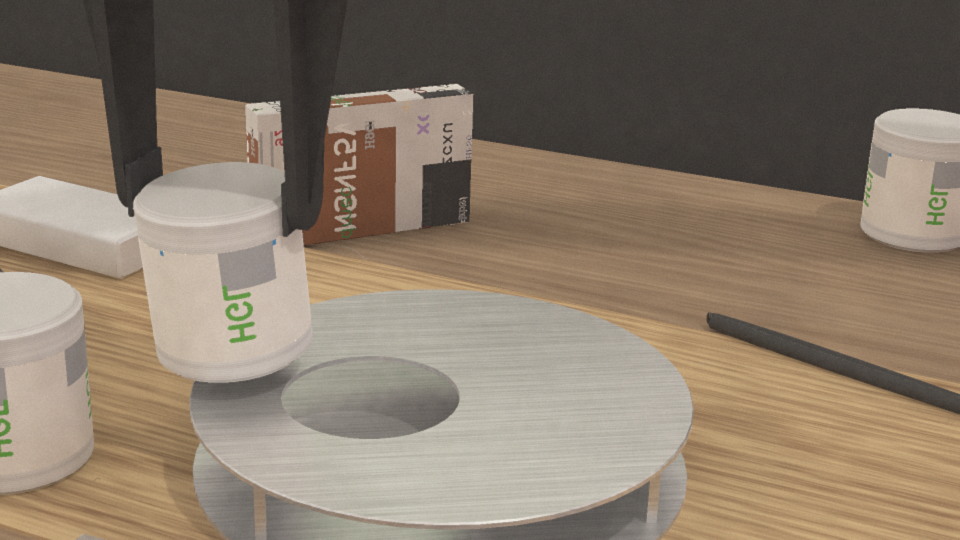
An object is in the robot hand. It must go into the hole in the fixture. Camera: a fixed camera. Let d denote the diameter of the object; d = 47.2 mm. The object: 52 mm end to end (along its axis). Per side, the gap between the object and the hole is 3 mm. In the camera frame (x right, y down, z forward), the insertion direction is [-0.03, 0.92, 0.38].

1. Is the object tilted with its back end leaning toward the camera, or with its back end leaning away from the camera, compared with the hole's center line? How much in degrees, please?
Toward, 1.8°

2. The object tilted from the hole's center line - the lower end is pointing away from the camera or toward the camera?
Away

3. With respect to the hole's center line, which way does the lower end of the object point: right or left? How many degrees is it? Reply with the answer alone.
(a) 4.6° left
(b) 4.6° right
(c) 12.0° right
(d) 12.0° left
b

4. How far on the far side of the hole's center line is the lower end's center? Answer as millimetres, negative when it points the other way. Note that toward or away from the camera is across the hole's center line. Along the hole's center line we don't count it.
19.9

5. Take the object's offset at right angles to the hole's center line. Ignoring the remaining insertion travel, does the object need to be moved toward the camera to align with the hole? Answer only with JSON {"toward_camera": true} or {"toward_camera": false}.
{"toward_camera": true}

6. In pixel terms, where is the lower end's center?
(236, 347)

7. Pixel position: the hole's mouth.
(371, 395)

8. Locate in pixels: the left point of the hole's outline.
(281, 397)

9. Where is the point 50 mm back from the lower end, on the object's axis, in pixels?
(215, 195)

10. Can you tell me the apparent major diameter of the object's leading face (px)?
143 px

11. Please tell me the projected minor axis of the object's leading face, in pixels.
64 px

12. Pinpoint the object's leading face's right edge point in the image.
(306, 341)

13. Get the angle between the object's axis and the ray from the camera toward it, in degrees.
63.1°

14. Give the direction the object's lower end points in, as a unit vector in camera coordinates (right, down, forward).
[0.05, 0.91, 0.42]

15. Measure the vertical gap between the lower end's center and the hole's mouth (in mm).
7.2 mm

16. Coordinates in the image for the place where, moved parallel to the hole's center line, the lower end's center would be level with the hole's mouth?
(236, 369)

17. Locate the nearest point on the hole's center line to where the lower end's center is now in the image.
(371, 373)

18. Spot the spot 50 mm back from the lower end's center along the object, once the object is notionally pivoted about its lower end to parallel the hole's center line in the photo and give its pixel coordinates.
(229, 193)
